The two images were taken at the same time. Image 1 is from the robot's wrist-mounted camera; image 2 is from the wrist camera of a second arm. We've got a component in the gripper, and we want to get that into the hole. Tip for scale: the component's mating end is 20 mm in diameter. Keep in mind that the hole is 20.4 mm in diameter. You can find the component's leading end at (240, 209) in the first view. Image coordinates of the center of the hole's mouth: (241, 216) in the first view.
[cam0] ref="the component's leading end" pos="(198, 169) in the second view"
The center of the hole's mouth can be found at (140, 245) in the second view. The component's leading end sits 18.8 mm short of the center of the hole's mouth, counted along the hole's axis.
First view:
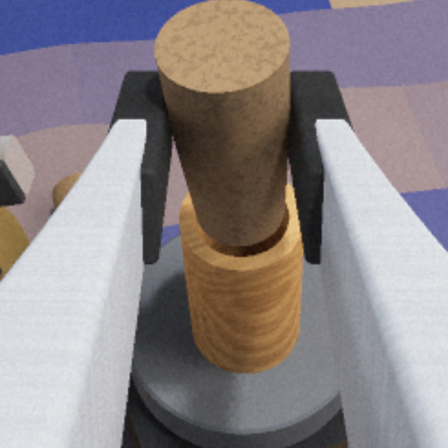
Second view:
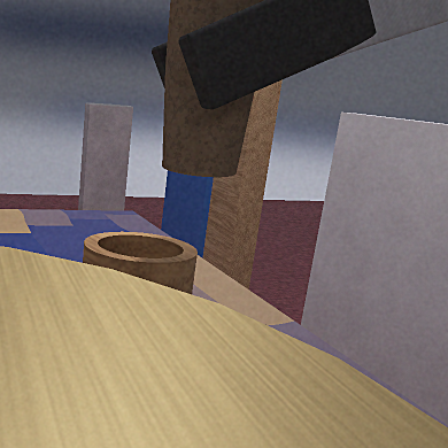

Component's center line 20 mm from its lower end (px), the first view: (232, 140)
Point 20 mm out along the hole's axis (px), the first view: (239, 156)
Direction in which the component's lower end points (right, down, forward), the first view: [0.08, 0.68, 0.73]
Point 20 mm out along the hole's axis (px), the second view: (149, 160)
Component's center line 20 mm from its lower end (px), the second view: (210, 78)
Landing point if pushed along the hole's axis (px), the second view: (188, 248)
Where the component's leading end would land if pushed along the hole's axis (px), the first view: (242, 263)
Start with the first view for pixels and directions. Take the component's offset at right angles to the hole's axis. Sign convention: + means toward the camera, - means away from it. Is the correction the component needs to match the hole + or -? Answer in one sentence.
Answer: The correction is -.
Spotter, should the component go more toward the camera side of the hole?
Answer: No
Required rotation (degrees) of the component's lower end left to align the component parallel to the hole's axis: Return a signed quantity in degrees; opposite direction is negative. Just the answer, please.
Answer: +3
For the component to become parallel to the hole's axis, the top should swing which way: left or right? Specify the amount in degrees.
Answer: 3° right
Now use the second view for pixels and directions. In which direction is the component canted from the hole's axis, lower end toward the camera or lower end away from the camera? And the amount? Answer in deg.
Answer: 3° away
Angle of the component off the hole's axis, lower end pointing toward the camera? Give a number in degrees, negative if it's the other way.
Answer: -3
